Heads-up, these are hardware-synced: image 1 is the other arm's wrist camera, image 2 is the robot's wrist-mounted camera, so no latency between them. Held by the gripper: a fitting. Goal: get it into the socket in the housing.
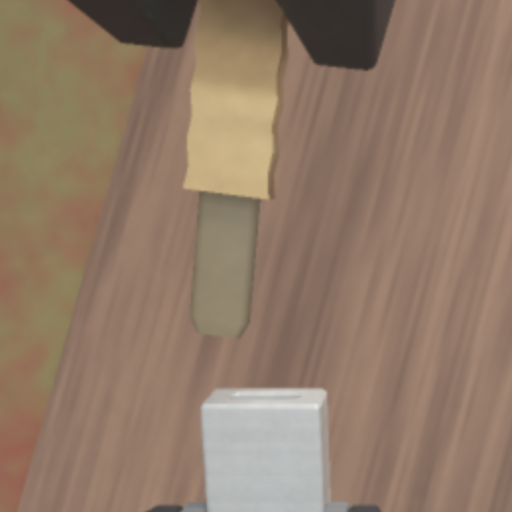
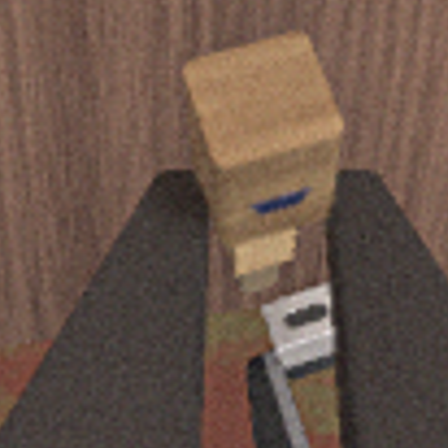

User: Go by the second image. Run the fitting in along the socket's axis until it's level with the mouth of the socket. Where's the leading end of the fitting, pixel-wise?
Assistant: (261, 293)
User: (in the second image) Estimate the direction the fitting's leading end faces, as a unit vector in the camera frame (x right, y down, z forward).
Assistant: [0.00, 0.46, 0.89]
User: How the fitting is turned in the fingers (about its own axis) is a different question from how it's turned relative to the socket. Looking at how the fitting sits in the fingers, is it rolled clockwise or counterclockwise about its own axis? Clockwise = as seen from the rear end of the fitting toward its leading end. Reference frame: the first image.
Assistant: Counterclockwise
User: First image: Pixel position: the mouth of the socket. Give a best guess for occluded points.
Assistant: (264, 396)
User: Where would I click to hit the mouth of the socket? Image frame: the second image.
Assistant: (305, 315)
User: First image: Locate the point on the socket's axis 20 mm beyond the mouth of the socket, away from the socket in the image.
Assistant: (254, 186)
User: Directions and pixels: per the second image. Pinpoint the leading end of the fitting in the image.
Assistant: (258, 285)
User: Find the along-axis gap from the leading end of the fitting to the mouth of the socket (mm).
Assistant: 5 mm
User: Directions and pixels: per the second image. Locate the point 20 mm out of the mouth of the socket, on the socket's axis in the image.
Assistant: (297, 282)
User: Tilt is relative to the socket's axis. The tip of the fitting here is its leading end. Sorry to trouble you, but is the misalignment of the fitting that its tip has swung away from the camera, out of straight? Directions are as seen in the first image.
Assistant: No
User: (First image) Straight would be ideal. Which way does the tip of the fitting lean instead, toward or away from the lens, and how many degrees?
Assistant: Toward the lens, 4°
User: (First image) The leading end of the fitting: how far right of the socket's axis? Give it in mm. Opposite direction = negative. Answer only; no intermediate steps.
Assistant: -4
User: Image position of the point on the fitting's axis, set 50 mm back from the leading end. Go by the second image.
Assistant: (261, 122)
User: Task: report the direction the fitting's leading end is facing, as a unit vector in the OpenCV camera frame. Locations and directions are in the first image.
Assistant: [-0.13, 0.96, 0.25]
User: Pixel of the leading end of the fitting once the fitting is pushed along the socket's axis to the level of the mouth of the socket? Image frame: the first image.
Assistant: (221, 384)
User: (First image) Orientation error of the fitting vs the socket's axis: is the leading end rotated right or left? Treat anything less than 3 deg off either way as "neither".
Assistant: Left
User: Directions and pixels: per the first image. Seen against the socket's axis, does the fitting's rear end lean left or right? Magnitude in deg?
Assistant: Right, 8 deg
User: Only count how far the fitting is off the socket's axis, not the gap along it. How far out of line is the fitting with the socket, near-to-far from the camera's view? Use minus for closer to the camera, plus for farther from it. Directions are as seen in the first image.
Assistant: +6 mm
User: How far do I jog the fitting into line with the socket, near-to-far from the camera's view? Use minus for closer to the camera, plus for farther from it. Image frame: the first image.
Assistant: -6 mm
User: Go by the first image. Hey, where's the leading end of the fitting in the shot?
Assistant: (218, 335)
